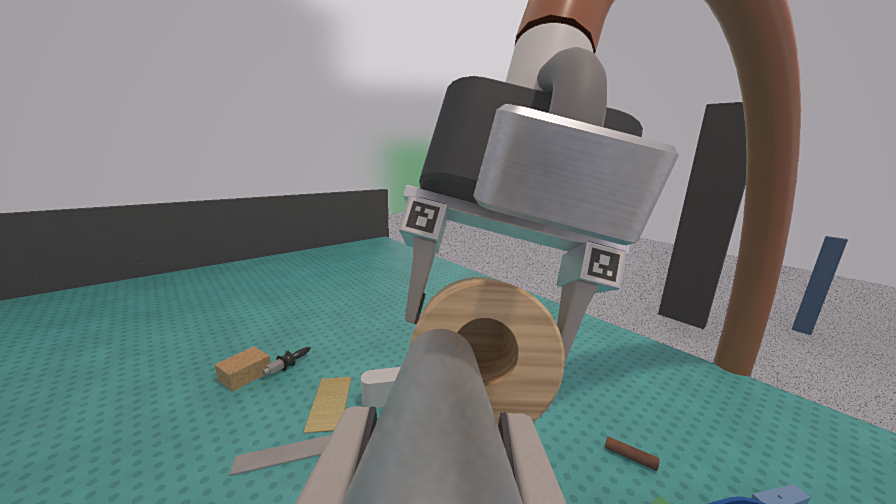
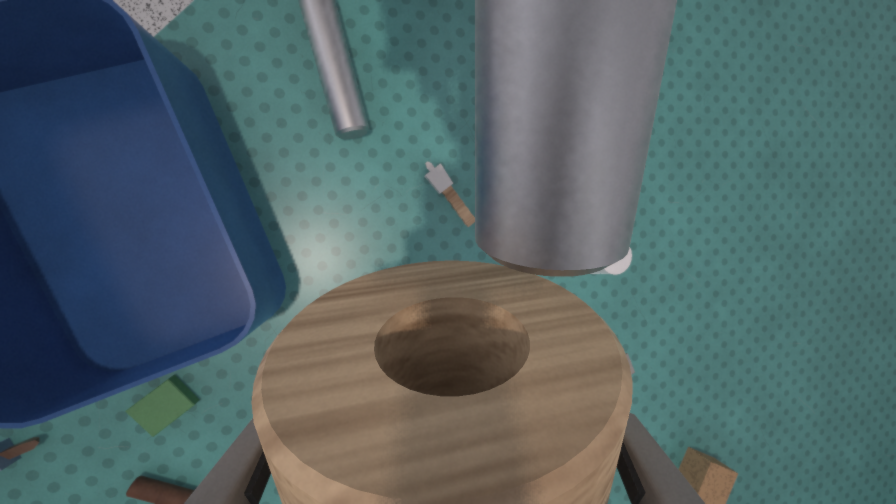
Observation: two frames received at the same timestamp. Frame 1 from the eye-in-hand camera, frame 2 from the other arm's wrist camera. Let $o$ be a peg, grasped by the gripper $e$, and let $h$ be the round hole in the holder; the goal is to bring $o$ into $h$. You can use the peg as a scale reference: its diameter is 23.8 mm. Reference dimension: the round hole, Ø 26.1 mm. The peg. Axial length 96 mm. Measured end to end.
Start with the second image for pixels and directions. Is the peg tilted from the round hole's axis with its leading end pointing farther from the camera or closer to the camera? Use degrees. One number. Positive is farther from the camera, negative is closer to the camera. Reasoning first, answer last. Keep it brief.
If it were straight, the peg would be seen about 68° from end-on
It's seen about 68° from end-on
Its rear end leans 68 - 68 = 0°
Answer: 0
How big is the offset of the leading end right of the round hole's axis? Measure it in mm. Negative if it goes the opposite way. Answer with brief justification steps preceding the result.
Leading end at (546, 249), round hole at (451, 336)
Gap along the axis ≈ 13.7 mm
Pushed straight in, it lands at (540, 319)
Its miss has a component of 88.3 px right
Scale that way ≈ 5.75 px/mm
Offset = 88.3 / 5.75 = 15.4 mm
Answer: 15.4
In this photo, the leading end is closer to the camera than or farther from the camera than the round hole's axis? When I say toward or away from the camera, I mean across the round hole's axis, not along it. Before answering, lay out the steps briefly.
The second image: leading end at (546, 249), round hole at (451, 336)
The first image: leading end at (440, 362), round hole at (484, 351)
Let g be the gap along the axis, d the offset away from the second image's camera, and s the offset to the right in the second image
s ≈ 15.4 mm
In the second image it looks 13.5 mm out along the axis: 0.8 g + 0.59 d - 0.1 s = 13.5
In the first image it looks -15.3 mm across the axis (right is positive): -0.75 d - 0.66 s = -15.3
Solving: g = 13.7 mm, d = 6.8 mm
Answer: farther
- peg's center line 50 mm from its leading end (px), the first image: (437, 437)
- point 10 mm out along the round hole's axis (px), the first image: (488, 359)
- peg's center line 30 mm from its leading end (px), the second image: (565, 38)
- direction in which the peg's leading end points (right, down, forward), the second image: [0.03, 0.92, 0.39]
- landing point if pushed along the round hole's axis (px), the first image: (440, 352)
